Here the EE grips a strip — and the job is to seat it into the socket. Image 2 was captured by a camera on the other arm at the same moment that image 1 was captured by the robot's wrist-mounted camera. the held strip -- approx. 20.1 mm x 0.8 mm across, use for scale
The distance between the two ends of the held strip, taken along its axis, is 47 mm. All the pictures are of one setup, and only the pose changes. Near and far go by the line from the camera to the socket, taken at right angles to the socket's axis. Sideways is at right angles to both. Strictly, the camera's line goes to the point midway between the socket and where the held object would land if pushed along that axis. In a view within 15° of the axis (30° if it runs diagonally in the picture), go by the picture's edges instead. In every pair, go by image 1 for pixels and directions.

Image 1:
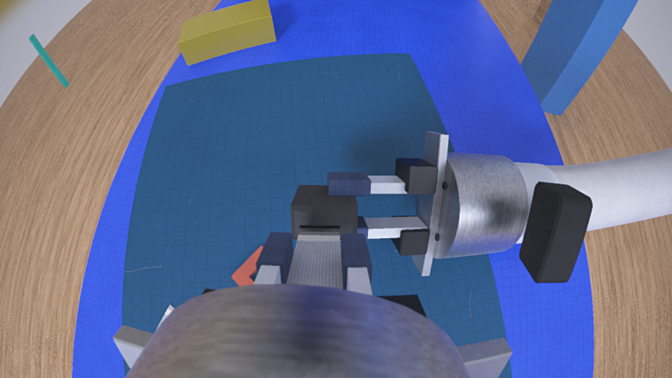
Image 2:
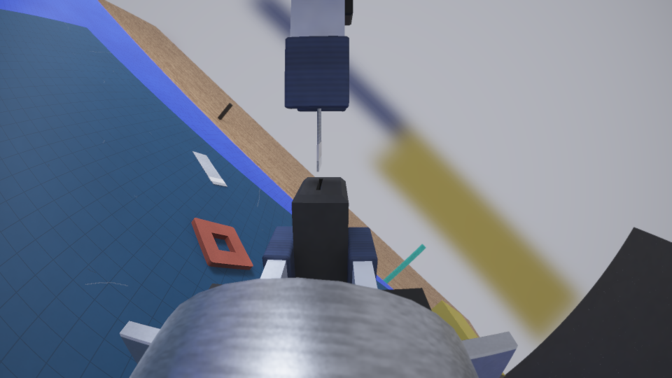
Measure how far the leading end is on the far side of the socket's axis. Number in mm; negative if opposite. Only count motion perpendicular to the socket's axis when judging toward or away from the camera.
0.0
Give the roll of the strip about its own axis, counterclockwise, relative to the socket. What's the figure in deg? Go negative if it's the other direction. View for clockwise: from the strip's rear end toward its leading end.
0.0
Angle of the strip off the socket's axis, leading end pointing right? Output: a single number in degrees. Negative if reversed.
0.0
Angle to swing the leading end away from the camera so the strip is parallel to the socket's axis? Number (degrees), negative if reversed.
0.0
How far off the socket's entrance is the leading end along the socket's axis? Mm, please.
6.7 mm

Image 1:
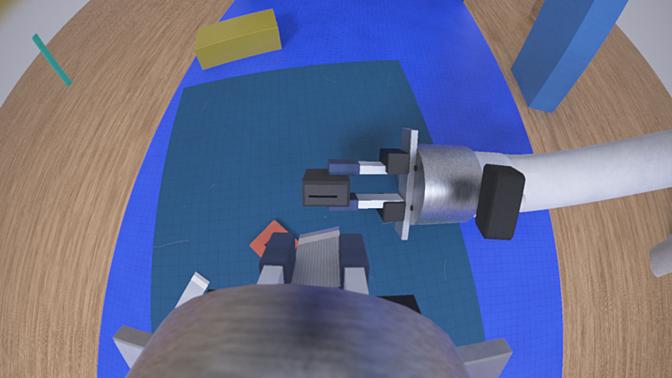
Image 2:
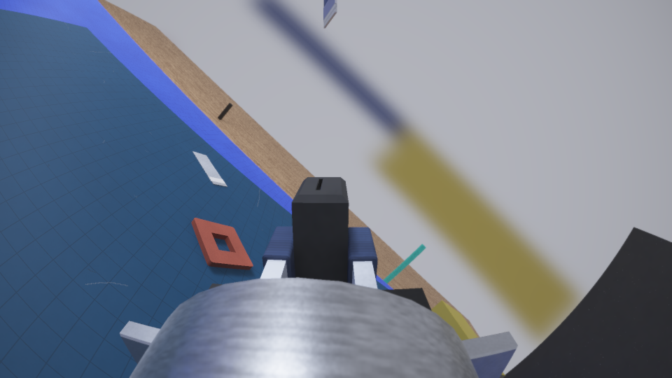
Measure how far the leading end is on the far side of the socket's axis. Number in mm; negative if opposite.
-3.9
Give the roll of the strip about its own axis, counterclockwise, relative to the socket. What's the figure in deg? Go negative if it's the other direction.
14.4
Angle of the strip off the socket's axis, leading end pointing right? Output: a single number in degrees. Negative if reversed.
-0.7
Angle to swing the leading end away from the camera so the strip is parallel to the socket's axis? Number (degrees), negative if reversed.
0.9
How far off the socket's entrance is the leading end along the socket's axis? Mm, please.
66.8 mm

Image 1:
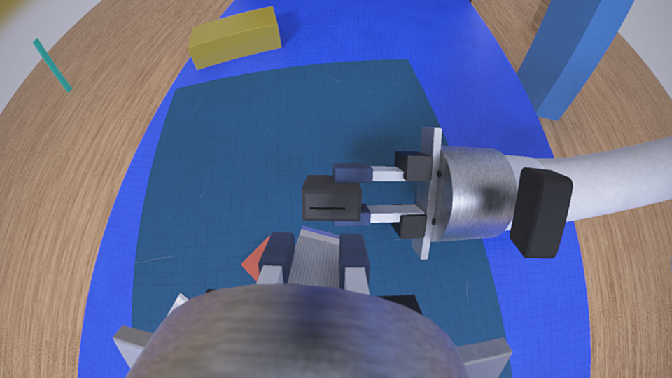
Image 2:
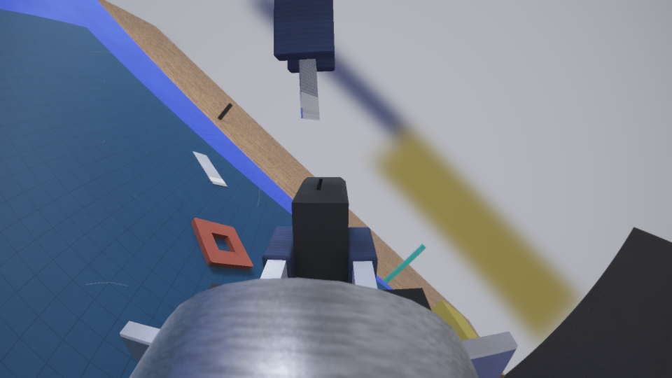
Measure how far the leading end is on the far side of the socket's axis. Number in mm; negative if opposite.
3.6
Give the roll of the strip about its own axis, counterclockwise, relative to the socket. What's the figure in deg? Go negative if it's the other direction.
-14.4
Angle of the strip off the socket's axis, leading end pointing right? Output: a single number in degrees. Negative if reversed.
2.7
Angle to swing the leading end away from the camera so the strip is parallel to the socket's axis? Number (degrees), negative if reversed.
3.6
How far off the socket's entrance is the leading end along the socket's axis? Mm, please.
25.9 mm

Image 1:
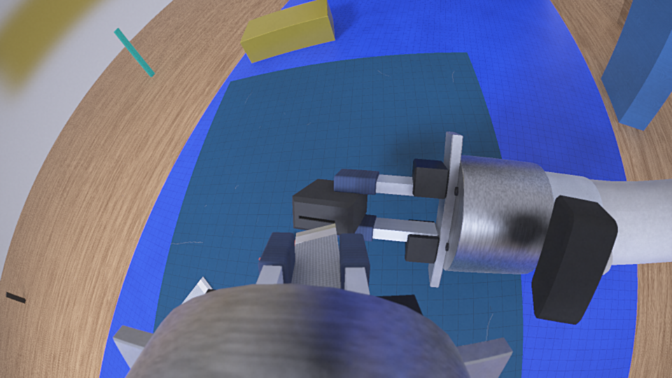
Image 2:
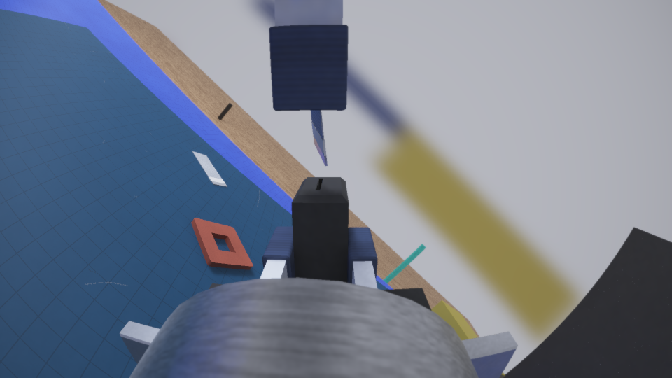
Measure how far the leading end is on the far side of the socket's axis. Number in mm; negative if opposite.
-3.2
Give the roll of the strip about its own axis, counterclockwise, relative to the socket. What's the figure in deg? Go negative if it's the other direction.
14.5
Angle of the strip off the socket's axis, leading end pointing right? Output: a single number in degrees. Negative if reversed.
-19.0
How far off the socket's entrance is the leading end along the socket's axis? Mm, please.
12.7 mm
